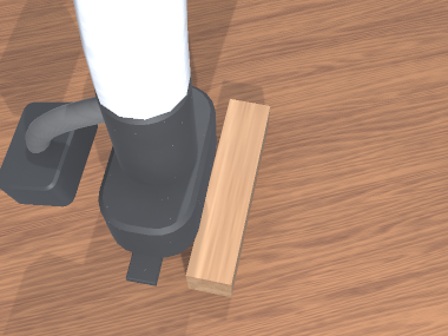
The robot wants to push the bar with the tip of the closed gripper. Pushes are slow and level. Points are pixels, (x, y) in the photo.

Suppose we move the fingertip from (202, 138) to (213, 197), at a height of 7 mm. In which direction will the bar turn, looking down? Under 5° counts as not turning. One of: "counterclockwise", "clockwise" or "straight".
straight
